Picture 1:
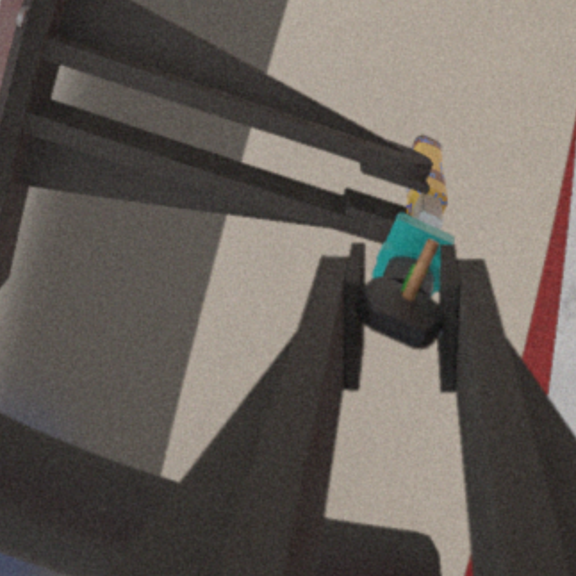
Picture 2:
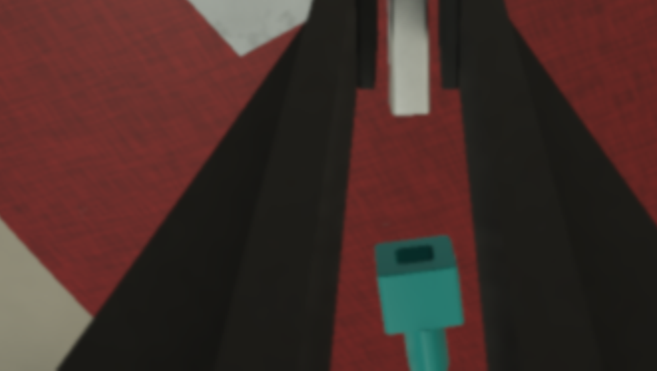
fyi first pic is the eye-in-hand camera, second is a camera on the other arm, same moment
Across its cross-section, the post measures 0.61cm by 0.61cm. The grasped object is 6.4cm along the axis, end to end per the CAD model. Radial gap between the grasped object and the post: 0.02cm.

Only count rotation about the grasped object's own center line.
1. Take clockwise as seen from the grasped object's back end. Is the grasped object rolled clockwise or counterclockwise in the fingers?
Clockwise
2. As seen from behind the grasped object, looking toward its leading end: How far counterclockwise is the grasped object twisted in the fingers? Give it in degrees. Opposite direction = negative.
-23
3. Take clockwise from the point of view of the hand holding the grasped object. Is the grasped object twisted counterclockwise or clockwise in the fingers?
Clockwise
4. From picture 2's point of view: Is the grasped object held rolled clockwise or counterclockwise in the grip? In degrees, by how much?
Counterclockwise, 23°
